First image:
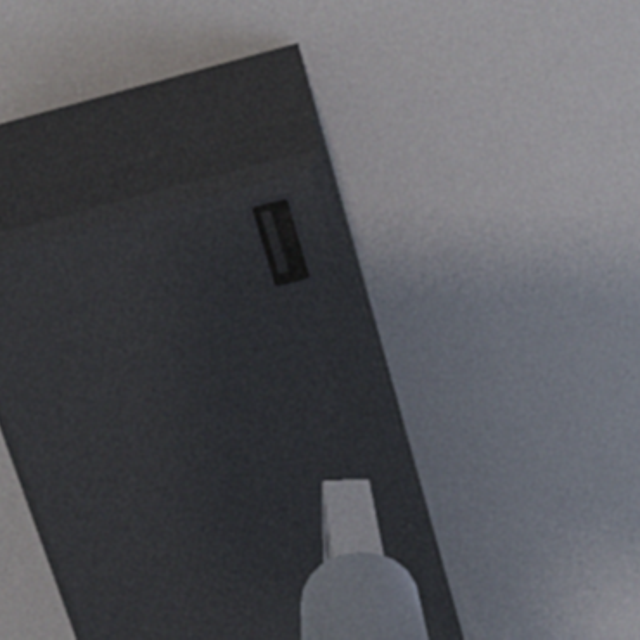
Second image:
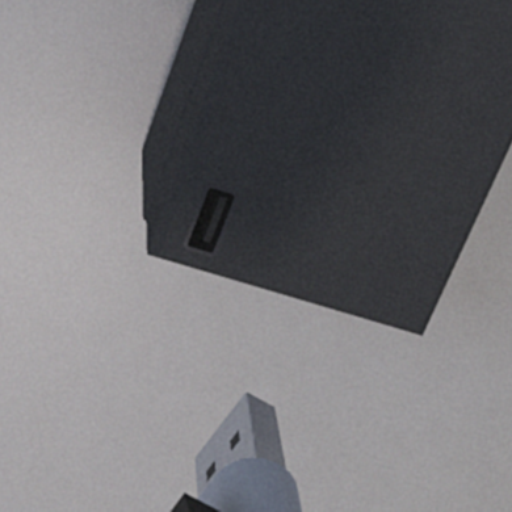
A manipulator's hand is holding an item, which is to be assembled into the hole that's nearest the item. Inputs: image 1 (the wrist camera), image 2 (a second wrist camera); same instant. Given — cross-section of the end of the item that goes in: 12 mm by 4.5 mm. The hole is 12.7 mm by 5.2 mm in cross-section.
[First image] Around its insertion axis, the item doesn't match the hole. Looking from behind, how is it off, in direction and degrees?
Clockwise by 14°
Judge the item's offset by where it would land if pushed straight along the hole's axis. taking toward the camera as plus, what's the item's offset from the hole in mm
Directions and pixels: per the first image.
-1.8 mm
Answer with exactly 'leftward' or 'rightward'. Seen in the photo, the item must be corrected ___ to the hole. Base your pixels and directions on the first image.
leftward
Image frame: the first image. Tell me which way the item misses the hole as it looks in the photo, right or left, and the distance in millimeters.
Right, 2.6 millimeters
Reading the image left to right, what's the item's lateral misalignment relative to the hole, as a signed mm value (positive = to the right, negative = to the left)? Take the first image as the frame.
+2.6 mm
